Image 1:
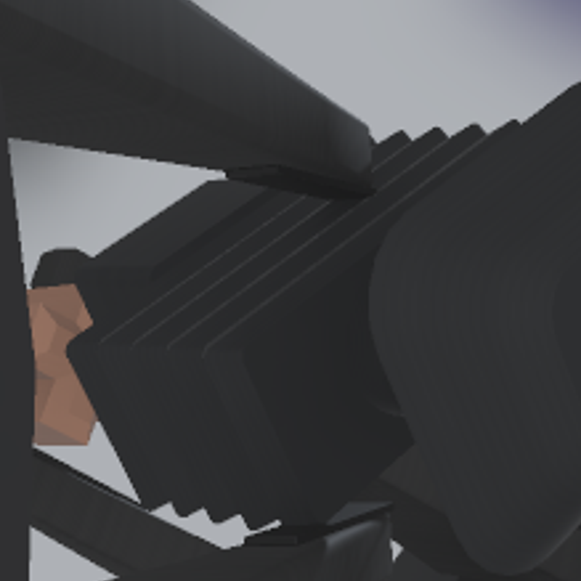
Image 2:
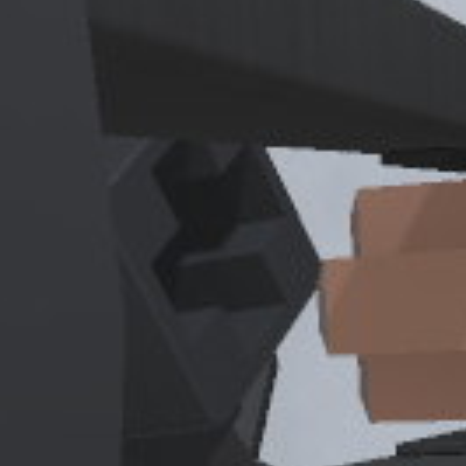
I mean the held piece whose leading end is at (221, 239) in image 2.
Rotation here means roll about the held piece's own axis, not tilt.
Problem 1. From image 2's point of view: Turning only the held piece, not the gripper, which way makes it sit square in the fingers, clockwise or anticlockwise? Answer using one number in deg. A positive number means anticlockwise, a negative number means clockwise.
+29

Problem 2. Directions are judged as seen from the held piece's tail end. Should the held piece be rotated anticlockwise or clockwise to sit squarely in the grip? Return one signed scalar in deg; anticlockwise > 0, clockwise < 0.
-29

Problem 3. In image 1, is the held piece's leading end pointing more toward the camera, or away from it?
away

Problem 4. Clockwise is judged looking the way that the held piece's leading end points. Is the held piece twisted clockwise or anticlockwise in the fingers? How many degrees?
29° anticlockwise

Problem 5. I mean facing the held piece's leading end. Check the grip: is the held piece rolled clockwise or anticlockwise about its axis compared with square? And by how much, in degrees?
29° clockwise
